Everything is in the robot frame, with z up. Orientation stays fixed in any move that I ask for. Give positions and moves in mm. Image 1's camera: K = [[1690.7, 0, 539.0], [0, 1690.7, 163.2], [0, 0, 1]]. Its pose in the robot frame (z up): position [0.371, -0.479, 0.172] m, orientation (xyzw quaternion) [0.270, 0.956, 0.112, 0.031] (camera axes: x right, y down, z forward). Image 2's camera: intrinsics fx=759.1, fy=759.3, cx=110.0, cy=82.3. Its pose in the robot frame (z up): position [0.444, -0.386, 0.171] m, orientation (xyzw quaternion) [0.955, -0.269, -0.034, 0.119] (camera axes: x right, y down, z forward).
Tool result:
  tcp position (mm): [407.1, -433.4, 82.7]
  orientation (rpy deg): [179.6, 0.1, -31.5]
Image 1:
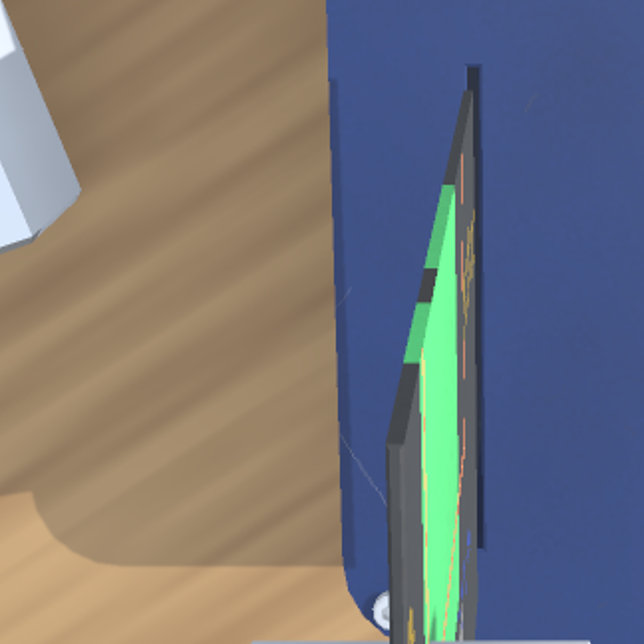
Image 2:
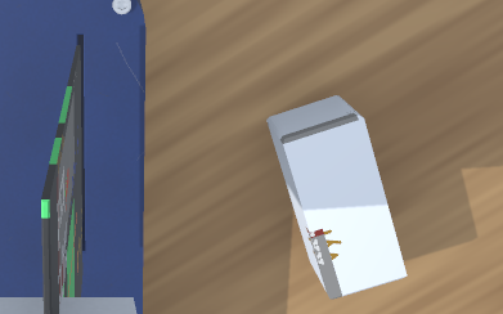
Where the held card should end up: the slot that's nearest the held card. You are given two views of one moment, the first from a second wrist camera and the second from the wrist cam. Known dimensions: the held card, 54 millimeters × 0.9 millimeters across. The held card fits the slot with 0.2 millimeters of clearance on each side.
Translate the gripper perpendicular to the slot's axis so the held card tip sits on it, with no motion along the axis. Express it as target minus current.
[0.0, 0.0, 0.0]
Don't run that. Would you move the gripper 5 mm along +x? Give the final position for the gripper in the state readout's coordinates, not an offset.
[412.1, -433.4, 82.7]
